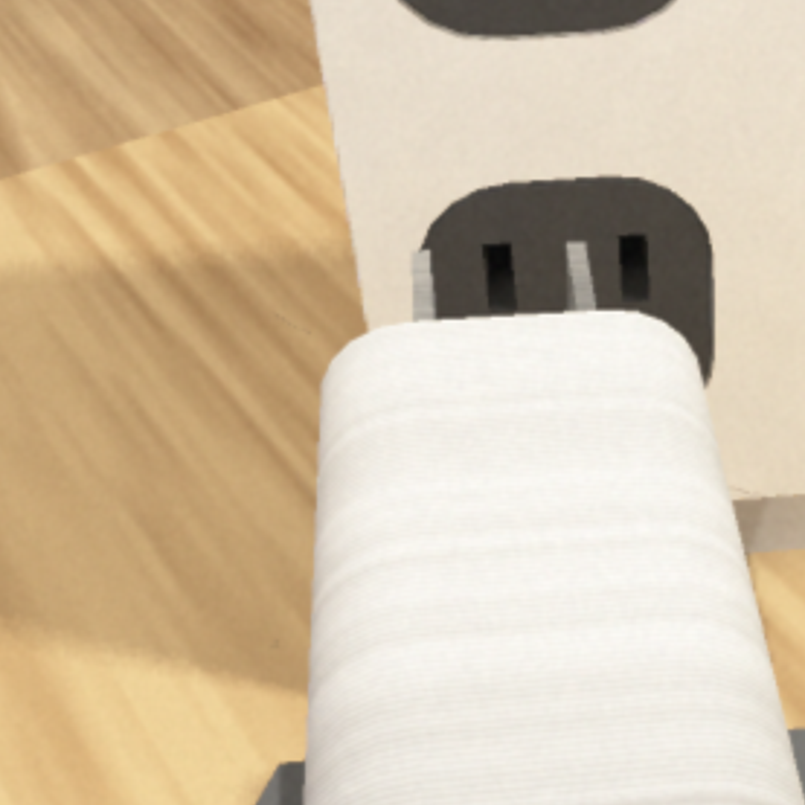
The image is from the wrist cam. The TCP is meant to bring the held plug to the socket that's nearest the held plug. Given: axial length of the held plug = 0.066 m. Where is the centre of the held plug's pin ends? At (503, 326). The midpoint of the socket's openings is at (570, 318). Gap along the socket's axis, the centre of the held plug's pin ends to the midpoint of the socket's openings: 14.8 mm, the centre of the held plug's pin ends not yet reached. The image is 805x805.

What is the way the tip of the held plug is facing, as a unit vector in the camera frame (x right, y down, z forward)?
[-0.15, -0.65, 0.74]
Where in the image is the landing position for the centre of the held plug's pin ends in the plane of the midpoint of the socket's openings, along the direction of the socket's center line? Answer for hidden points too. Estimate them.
(500, 237)
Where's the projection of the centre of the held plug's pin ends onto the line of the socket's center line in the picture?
(578, 410)
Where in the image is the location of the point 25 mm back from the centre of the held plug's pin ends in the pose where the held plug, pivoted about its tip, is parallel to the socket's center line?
(509, 515)
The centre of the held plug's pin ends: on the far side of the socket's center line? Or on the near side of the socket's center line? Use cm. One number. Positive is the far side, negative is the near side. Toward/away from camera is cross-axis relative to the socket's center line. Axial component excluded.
-0.9
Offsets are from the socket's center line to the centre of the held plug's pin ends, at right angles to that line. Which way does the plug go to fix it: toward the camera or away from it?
Away from the camera, 9 mm.
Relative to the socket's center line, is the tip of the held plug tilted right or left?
Left
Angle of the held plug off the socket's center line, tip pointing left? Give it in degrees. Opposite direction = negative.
2
